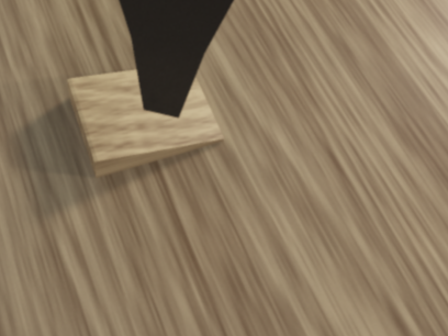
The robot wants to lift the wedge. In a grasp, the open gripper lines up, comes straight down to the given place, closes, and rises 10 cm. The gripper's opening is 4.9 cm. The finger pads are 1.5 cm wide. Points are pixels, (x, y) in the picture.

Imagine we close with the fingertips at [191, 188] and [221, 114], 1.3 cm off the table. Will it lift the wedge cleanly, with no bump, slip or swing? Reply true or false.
false
